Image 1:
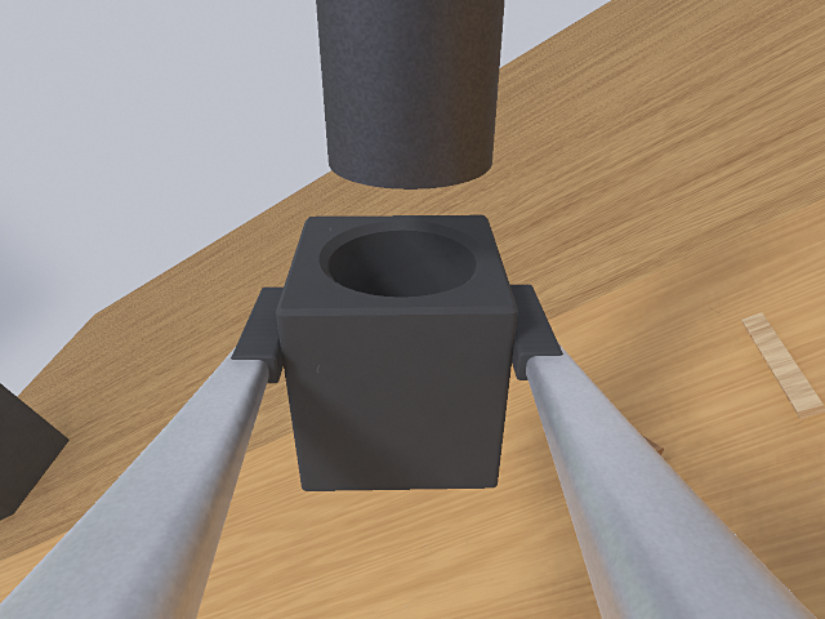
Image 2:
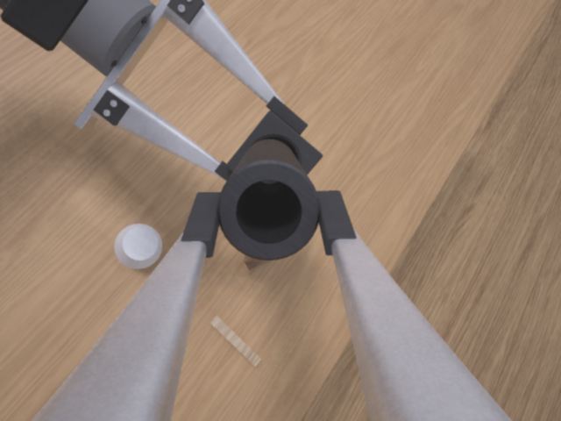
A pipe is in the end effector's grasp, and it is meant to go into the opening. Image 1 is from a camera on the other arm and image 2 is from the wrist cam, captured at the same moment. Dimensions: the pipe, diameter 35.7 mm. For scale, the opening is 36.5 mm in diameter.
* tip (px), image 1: [410, 159]
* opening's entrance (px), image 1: [402, 254]
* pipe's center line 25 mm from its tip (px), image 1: [410, 34]
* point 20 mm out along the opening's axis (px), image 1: [401, 175]
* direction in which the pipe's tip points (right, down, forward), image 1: [0.00, 0.85, 0.53]
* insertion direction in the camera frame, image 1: [0.00, 0.85, 0.53]
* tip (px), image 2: [269, 166]
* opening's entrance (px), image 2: [273, 162]
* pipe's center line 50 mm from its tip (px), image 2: [269, 178]
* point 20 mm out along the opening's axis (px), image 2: [273, 165]
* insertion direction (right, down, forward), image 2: [-0.02, -0.23, 0.97]
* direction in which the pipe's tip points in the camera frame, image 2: [-0.02, -0.23, 0.97]
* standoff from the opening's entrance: 24.3 mm
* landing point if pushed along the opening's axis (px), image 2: [269, 162]
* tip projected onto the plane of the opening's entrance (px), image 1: [410, 258]
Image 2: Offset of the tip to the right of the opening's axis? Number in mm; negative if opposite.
-3.1
